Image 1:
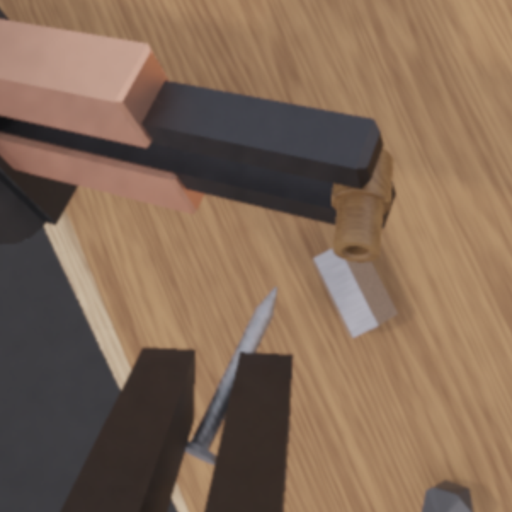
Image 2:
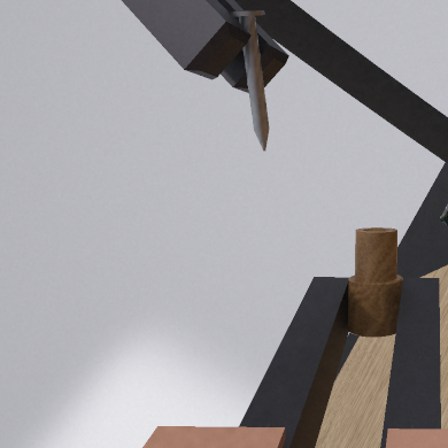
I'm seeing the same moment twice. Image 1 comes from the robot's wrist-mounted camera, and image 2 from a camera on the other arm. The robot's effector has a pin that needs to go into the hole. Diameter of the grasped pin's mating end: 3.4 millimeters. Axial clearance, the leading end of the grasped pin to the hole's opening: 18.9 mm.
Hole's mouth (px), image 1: [356, 252]
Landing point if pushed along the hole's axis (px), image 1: [290, 195]
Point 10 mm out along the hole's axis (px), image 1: [352, 296]
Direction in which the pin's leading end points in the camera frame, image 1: [0.40, -0.78, 0.48]
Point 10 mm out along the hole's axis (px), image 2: [377, 189]

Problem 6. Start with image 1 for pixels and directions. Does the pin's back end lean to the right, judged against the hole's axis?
No
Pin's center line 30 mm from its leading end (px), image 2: [247, 17]
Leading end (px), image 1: [276, 287]
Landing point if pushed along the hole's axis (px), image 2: [262, 233]

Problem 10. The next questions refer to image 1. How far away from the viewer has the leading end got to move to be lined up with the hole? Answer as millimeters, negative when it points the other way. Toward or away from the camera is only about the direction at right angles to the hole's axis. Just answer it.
22

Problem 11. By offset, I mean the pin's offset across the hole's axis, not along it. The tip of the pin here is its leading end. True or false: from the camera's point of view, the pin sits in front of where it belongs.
True
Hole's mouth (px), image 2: [376, 230]
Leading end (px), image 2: [264, 150]
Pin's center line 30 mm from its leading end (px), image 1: [199, 446]

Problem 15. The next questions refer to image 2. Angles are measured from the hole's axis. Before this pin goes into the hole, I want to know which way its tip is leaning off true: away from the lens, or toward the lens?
Away from the lens

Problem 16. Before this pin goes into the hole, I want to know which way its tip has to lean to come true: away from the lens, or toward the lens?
Toward the lens
